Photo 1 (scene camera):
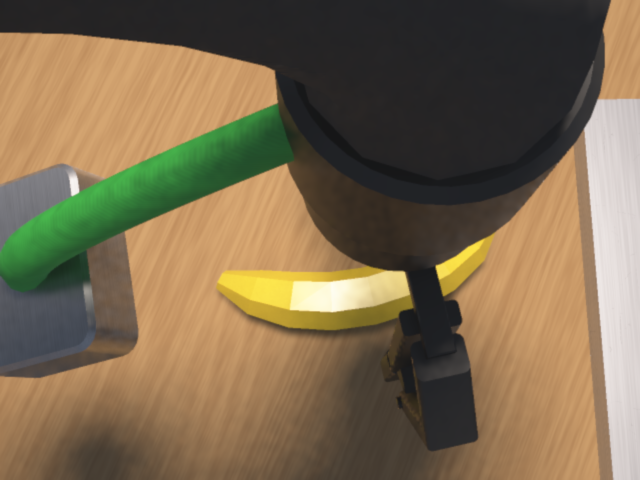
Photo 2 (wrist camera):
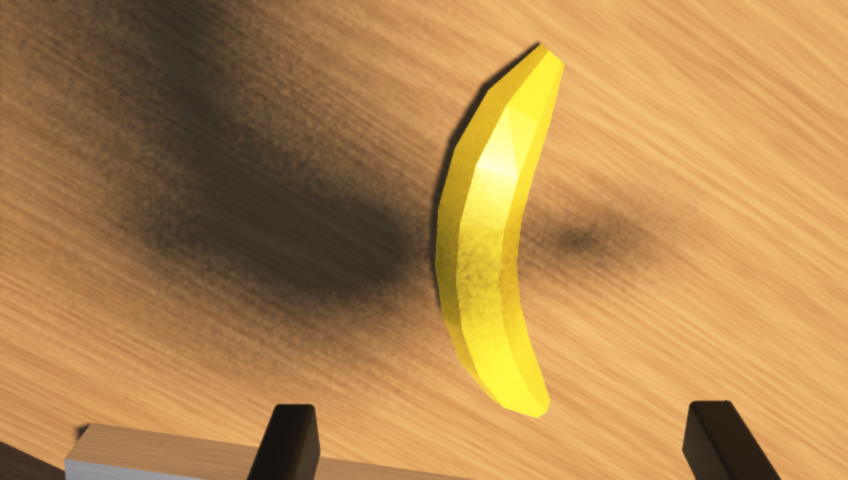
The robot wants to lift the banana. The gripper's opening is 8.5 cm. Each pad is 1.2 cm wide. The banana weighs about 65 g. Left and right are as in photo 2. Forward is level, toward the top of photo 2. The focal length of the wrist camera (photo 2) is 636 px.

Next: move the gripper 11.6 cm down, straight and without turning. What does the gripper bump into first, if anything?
The table
